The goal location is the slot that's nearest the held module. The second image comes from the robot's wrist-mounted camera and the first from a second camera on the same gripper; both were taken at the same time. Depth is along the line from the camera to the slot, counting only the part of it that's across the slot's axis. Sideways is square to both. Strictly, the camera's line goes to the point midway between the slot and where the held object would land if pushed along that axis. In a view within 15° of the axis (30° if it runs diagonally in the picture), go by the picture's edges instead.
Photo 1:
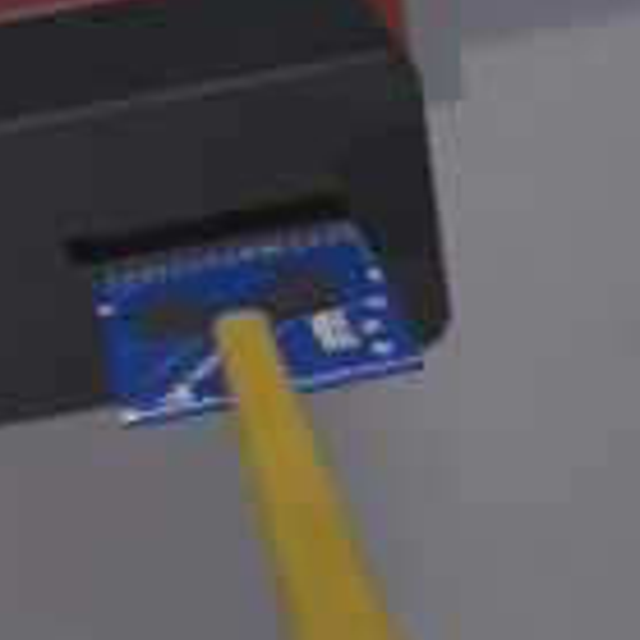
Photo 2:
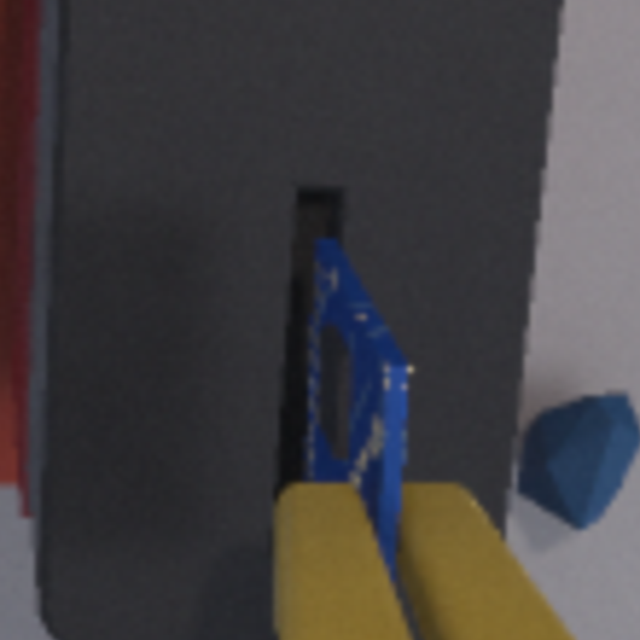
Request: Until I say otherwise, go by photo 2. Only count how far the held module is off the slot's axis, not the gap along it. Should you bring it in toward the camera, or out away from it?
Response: In toward the camera
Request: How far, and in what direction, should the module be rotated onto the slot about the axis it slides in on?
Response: 2 degrees clockwise
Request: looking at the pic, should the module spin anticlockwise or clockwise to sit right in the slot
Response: clockwise
